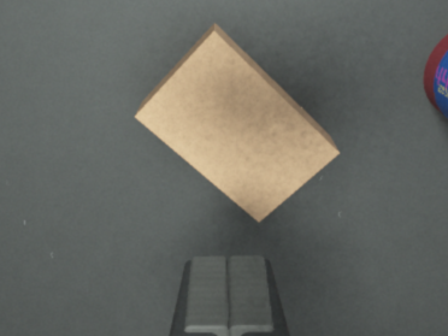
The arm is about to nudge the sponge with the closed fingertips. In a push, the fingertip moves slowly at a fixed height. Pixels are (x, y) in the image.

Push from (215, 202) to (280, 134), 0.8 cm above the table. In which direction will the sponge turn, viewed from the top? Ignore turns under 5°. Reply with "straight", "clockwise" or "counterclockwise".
counterclockwise
